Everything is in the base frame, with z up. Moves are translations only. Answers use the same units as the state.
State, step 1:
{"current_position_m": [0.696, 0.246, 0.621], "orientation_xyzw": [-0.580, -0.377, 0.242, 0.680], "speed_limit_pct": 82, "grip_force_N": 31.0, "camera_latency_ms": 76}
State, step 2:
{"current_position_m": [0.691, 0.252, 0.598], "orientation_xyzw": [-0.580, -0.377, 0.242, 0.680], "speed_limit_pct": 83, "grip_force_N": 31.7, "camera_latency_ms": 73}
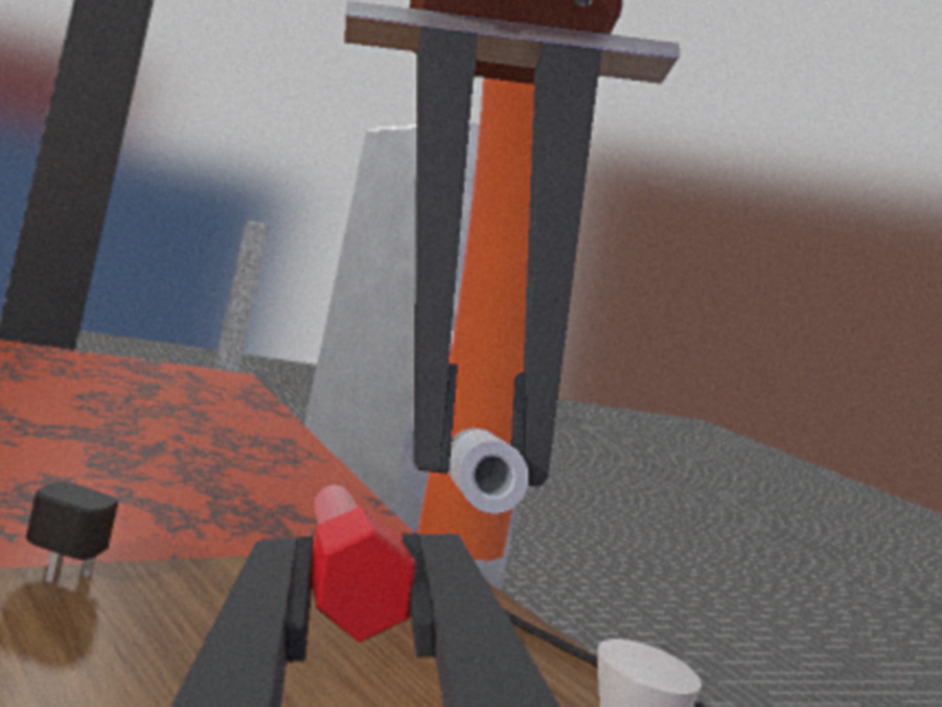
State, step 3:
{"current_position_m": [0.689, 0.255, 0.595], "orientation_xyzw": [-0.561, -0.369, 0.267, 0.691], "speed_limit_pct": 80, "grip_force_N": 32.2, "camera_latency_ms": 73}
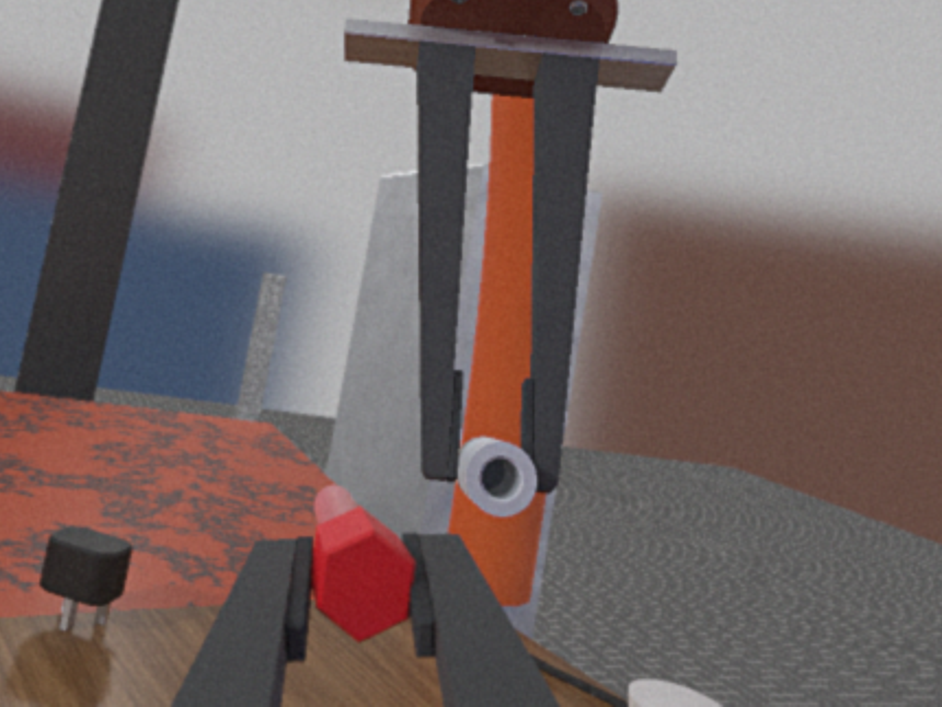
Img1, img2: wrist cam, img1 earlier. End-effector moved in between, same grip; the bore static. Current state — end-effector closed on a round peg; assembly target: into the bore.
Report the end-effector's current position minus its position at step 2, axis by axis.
[-0.002, 0.003, -0.003]
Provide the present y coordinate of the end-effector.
0.255 m
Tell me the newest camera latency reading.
73 ms
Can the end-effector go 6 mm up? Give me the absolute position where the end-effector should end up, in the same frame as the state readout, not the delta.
[0.689, 0.255, 0.601]
